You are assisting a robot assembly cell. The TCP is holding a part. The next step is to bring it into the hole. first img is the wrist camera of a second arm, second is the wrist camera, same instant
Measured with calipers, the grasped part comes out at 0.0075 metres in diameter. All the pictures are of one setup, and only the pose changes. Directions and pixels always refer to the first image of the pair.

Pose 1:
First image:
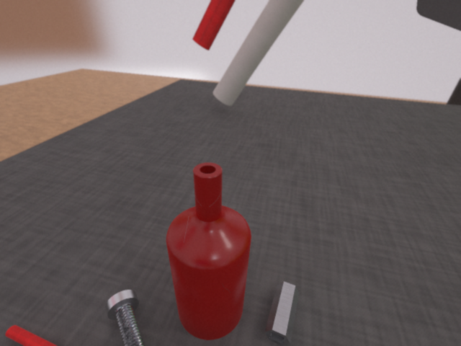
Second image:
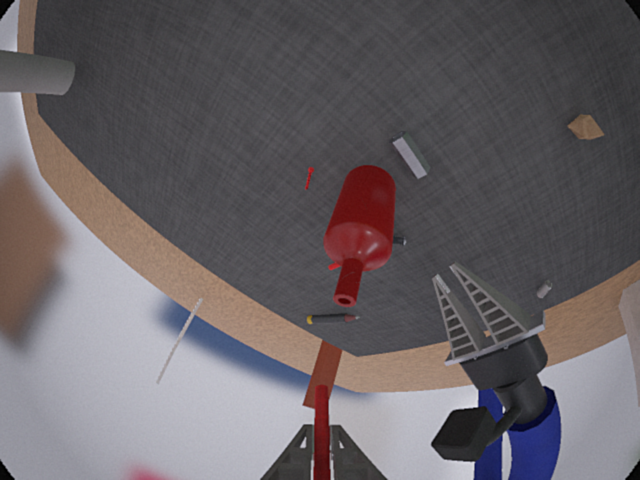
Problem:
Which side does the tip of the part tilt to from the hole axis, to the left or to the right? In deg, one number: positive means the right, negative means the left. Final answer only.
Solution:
-31

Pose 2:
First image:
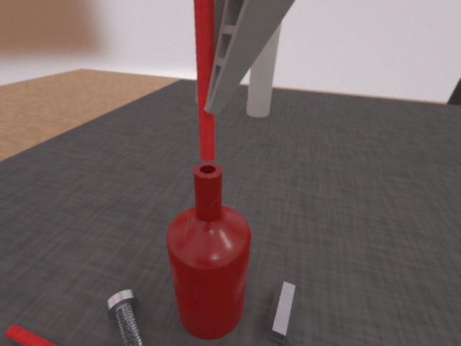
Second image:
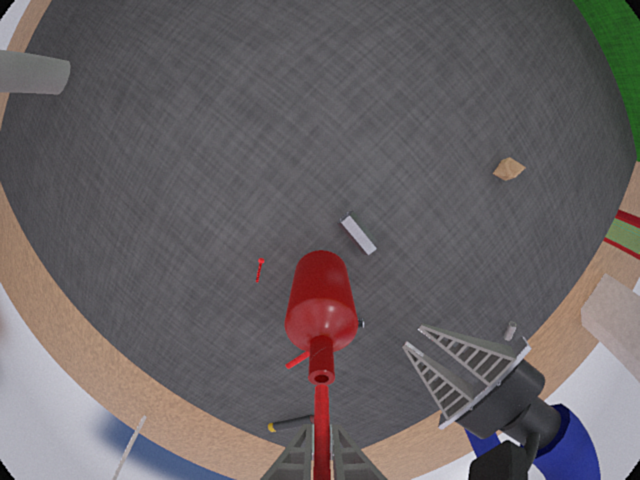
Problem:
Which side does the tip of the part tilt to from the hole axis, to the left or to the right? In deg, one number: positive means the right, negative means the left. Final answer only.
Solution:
0

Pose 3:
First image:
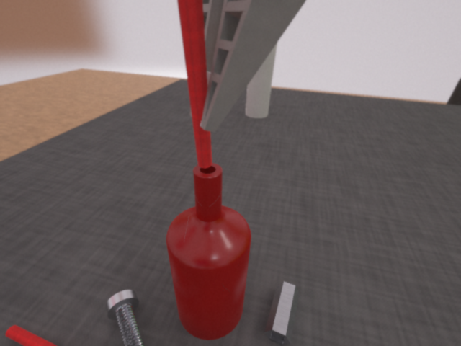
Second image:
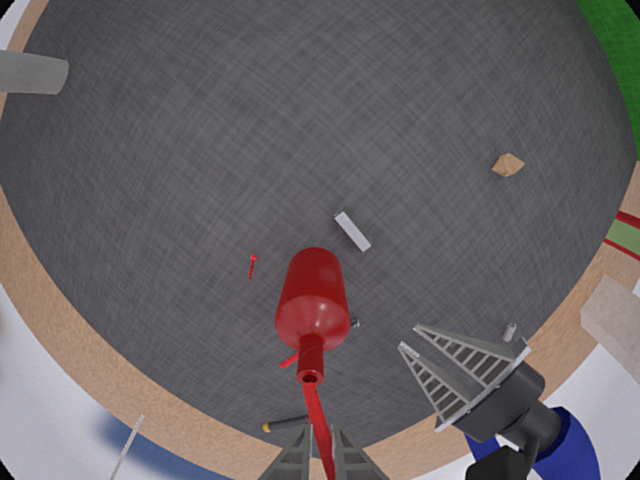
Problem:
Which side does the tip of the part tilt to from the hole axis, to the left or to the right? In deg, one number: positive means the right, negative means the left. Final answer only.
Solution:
2

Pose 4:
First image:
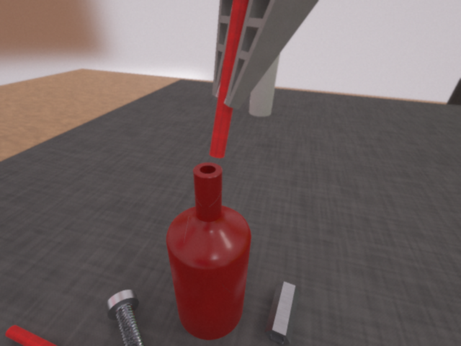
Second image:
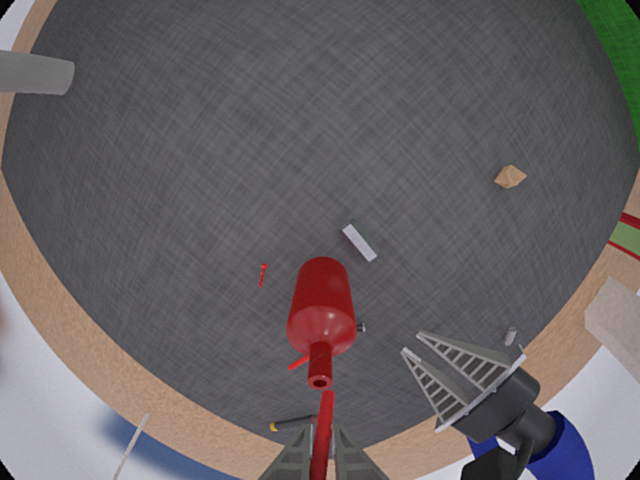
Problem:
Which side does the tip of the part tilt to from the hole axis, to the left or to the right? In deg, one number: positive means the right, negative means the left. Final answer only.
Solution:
-9

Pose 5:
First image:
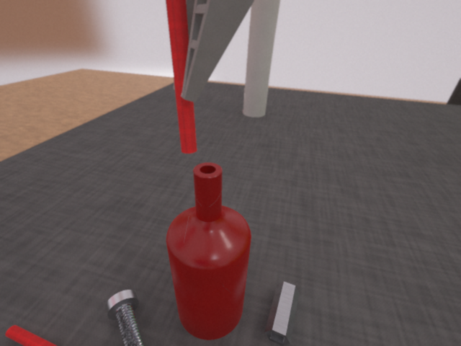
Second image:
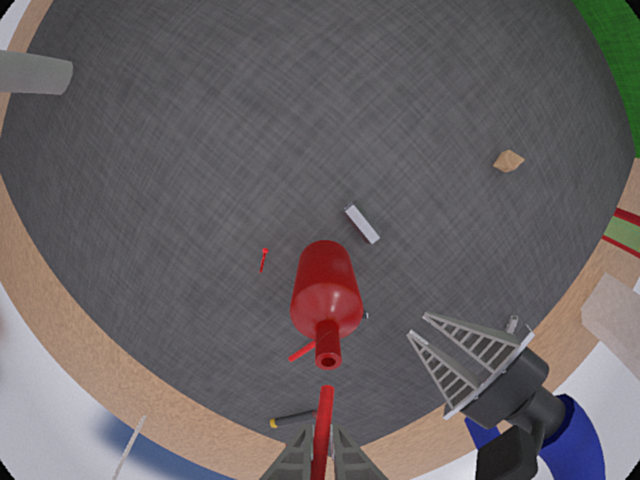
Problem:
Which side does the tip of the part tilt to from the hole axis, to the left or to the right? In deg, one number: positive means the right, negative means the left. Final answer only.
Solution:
1
